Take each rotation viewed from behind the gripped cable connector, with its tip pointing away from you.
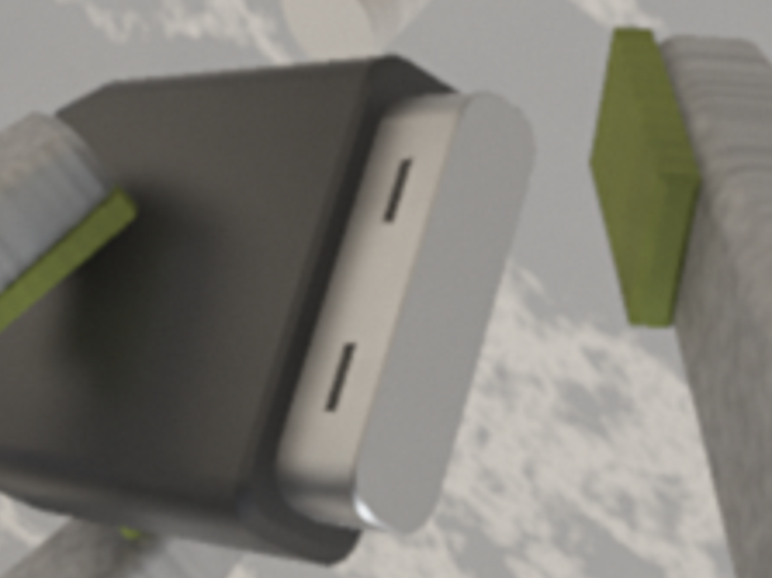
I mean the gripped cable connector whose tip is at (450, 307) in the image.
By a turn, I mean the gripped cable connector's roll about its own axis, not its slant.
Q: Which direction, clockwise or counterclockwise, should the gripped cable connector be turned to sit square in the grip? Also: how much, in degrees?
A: Counterclockwise, 21.9°
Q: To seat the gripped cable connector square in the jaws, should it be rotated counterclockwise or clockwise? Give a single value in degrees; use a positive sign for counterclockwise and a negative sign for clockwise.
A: 21.9
